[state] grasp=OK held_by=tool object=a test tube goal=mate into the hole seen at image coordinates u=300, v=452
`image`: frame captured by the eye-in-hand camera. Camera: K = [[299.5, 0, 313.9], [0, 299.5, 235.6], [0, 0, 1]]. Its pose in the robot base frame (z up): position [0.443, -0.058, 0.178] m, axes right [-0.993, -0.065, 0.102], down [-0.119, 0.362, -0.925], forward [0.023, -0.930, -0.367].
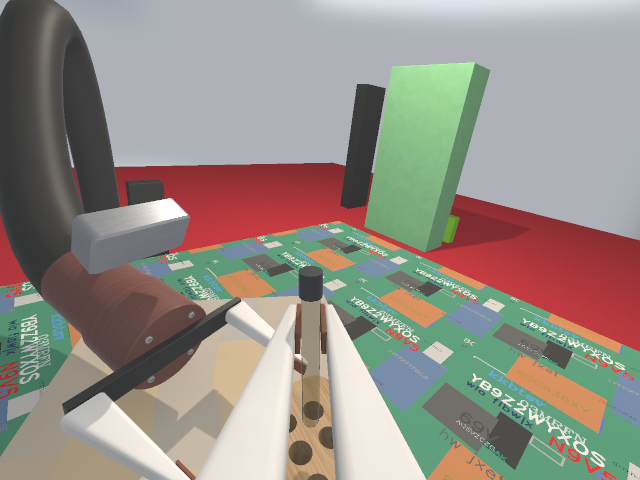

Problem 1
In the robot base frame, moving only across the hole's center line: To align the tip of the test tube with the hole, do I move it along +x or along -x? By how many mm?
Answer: +x, 3 mm

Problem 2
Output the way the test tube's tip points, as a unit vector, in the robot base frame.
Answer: [-0.10, 0.03, -0.99]

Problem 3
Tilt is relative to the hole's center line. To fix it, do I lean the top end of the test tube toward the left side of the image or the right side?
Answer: Right side

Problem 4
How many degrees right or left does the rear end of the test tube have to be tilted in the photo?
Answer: 6° right.

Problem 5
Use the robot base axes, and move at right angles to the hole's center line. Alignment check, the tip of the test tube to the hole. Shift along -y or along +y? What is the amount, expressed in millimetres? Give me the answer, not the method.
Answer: +y, 5 mm

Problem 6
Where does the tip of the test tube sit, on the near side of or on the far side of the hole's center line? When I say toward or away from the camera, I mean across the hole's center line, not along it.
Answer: far side

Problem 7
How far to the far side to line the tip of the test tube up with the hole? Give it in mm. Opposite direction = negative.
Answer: -5

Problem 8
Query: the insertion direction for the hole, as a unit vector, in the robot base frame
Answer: [0.00, 0.00, -1.00]

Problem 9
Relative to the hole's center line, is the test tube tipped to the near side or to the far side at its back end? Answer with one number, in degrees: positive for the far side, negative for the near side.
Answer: 2

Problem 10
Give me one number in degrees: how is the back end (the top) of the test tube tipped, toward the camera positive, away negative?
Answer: -2°

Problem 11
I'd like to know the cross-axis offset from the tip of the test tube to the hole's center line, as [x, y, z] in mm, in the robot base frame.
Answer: [3.0, 5.2, 0.0]

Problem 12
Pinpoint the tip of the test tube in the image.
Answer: (310, 420)

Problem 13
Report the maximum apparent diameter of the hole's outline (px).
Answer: 25 px

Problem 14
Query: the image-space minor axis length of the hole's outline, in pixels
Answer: 24 px

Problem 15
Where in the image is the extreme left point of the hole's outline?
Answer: (288, 450)

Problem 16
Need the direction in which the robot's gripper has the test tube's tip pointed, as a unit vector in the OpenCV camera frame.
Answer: [0.00, 0.94, 0.33]

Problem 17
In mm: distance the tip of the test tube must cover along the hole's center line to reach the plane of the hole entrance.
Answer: 16 mm

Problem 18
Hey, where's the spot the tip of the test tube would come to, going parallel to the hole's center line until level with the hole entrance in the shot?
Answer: (307, 442)

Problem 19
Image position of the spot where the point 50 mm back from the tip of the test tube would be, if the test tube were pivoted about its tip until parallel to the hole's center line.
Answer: (322, 337)
